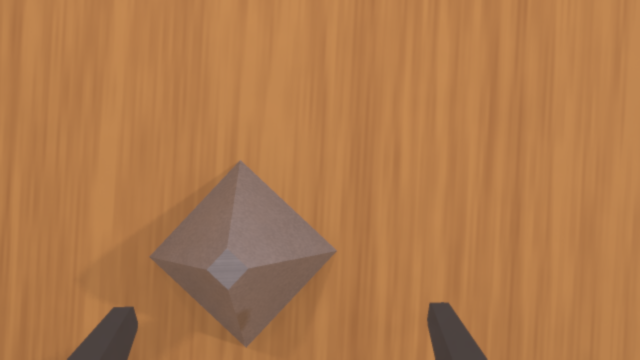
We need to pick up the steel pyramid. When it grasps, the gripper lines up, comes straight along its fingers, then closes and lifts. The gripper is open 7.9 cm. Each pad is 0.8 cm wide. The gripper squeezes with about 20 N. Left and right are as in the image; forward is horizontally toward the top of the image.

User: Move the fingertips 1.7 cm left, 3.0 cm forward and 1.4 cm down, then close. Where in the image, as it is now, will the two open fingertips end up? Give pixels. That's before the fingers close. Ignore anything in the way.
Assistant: [98, 201] and [361, 198]

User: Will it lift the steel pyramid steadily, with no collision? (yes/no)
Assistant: no

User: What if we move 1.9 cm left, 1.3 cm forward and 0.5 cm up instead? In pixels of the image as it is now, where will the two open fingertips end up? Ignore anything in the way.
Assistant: [53, 270] and [359, 266]
